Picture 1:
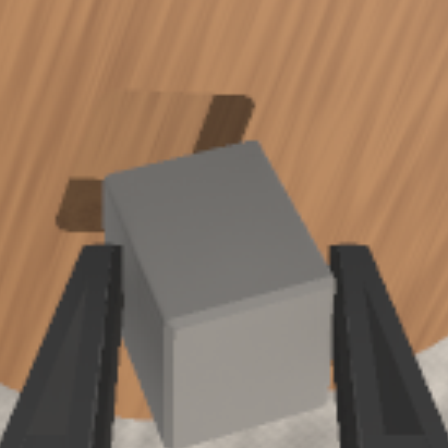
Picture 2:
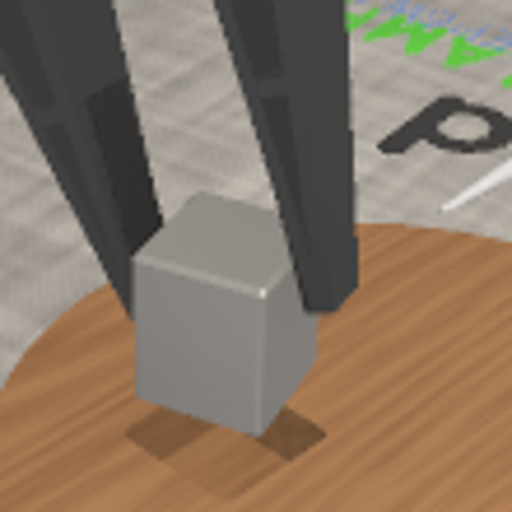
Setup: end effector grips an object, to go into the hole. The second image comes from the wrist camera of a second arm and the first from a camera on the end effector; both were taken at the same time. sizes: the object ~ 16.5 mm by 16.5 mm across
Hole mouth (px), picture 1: (155, 163)
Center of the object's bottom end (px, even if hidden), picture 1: (179, 214)
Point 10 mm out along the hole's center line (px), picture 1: (186, 228)
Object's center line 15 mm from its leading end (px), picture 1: (230, 324)
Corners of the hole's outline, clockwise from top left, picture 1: (101, 88), (259, 96), (206, 232), (51, 231)
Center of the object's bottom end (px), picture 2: (226, 382)
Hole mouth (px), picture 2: (225, 433)
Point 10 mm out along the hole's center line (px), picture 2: (226, 368)
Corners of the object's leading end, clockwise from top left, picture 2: (198, 332), (309, 366), (256, 437), (140, 399)
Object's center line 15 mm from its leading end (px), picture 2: (228, 278)
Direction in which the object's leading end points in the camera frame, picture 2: [-0.03, 0.79, 0.61]
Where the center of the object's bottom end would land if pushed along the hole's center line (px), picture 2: (225, 433)
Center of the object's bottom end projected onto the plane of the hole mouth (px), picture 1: (155, 163)

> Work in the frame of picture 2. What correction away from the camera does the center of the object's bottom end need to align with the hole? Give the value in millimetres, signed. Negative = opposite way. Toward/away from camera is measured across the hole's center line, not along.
0.0

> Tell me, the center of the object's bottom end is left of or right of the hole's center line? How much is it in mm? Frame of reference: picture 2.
0.0 mm

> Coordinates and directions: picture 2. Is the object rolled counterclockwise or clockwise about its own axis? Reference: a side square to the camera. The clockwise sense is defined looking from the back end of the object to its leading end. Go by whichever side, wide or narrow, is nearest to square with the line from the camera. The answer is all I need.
Clockwise

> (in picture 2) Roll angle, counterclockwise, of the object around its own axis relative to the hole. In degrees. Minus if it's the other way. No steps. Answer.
18.2

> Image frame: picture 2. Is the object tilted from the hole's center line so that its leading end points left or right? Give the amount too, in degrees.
0.1° left
